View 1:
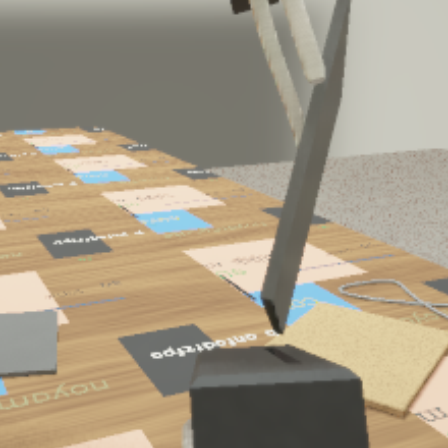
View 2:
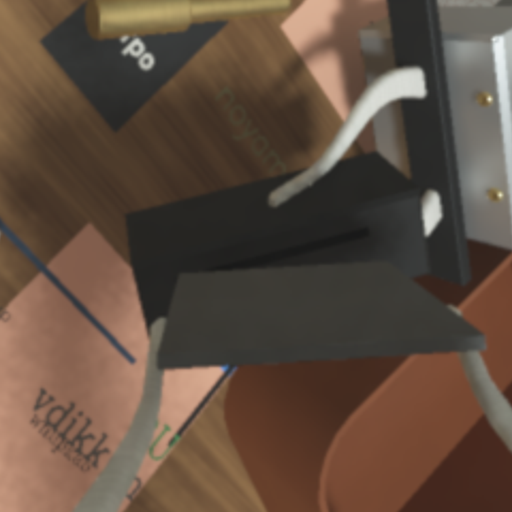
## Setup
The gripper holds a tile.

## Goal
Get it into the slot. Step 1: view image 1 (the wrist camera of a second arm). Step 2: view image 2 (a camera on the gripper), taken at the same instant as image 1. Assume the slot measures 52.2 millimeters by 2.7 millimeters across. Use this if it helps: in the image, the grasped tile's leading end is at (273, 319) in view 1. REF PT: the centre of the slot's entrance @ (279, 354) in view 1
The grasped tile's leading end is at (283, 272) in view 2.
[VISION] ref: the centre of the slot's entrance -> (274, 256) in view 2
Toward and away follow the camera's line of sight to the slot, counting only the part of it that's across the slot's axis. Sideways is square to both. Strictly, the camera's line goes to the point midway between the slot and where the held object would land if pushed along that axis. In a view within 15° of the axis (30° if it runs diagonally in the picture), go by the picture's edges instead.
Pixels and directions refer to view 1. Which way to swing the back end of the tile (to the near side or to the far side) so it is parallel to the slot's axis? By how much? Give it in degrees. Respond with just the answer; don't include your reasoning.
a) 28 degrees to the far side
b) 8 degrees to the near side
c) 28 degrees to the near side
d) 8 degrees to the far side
b

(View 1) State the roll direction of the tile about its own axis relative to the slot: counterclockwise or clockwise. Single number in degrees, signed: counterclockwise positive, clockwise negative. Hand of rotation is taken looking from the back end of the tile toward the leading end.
-9

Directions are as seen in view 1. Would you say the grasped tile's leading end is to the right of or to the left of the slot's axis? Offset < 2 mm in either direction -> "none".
none

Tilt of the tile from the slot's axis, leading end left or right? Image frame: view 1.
left

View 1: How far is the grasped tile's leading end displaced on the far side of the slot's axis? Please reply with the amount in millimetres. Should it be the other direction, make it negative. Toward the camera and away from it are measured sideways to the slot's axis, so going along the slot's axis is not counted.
0

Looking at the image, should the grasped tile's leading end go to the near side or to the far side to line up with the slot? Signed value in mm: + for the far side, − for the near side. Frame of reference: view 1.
0
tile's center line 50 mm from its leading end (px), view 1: (326, 108)
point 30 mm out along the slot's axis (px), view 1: (266, 212)
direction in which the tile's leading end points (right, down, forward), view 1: [-0.29, 0.91, -0.28]
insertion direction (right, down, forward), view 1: [0.06, 0.97, -0.22]
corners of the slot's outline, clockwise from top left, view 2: (175, 277), (369, 226), (370, 235), (177, 287)
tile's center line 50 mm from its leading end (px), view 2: (308, 325)
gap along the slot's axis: 7 mm
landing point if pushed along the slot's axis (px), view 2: (276, 258)
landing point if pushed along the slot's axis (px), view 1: (276, 354)
